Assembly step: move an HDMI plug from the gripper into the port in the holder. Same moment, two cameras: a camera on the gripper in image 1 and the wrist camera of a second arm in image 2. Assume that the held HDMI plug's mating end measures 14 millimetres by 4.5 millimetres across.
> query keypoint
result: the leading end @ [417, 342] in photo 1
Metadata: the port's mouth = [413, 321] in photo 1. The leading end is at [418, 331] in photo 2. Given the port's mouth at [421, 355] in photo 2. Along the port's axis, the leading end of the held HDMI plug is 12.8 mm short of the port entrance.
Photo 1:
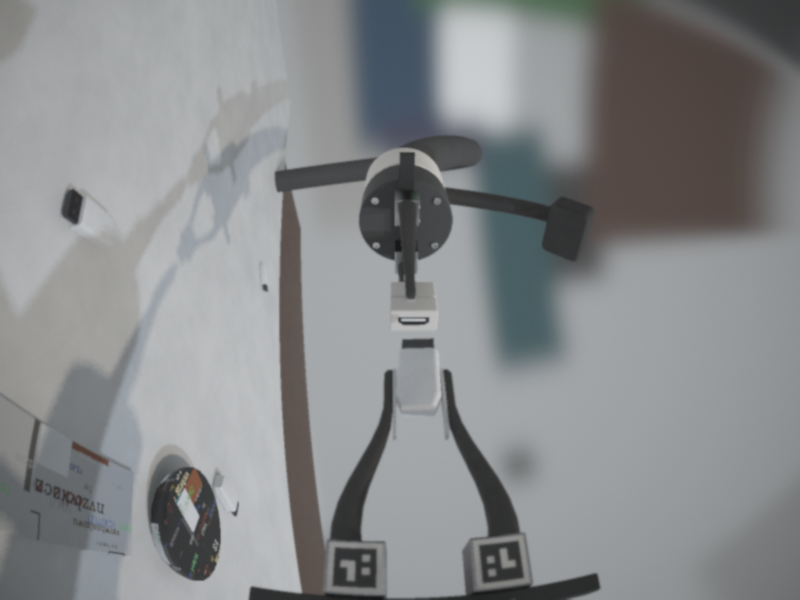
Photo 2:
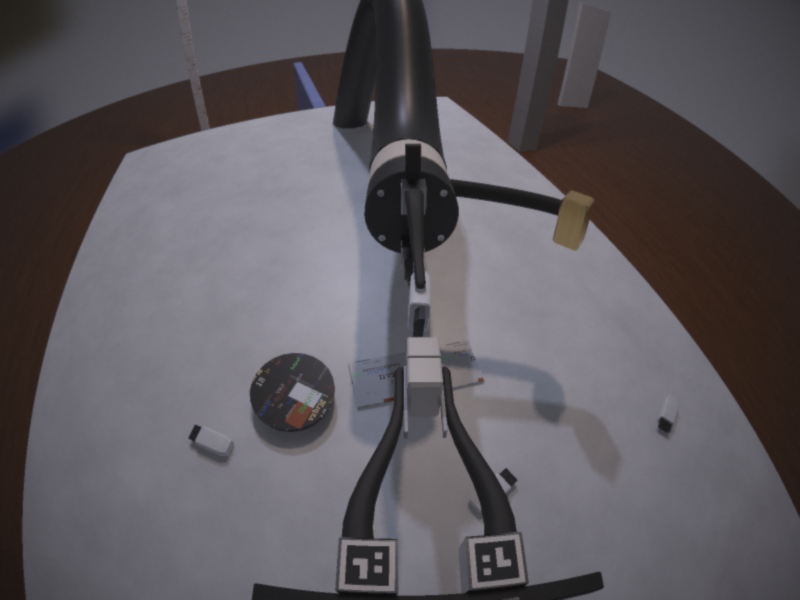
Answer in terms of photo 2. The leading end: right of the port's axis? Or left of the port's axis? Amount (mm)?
left, 1 mm

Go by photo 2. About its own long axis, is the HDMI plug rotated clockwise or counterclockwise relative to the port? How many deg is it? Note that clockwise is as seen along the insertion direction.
counterclockwise, 3.7°

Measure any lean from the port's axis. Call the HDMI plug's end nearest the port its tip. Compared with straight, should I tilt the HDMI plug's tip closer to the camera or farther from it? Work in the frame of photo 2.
Farther from the camera.

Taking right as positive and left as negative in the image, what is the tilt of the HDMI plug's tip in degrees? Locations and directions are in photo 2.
-3.0°

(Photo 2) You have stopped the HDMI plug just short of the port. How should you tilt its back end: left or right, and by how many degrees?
Left, 3.0°

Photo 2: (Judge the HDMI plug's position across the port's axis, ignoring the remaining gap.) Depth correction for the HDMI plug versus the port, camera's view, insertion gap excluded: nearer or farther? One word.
farther

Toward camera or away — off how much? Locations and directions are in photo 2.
1 mm toward the camera.

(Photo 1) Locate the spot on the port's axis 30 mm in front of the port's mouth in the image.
[416, 369]

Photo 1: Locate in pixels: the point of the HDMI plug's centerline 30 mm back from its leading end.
[418, 393]

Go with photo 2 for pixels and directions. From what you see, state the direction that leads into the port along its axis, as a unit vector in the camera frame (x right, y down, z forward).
[0.00, 0.64, -0.77]

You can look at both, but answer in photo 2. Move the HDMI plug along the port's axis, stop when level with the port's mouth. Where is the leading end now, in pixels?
[419, 353]

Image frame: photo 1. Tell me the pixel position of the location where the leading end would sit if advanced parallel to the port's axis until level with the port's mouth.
[416, 322]
